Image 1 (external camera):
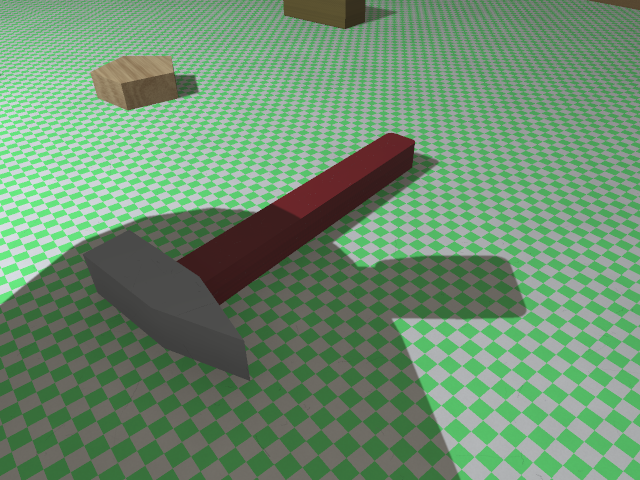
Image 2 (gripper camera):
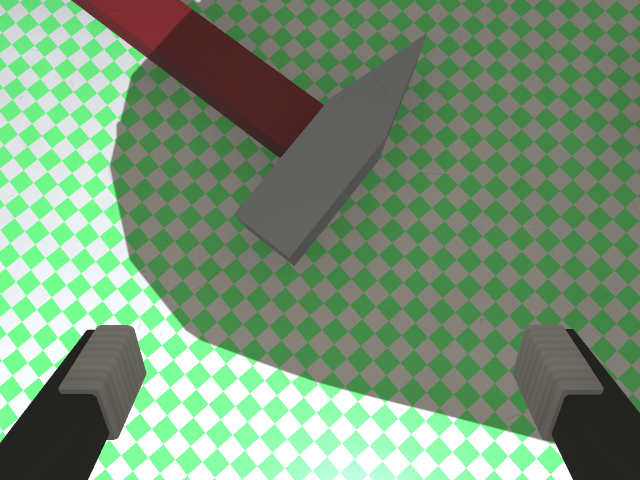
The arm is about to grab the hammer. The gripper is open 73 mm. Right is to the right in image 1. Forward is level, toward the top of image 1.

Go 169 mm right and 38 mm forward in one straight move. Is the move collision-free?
Yes
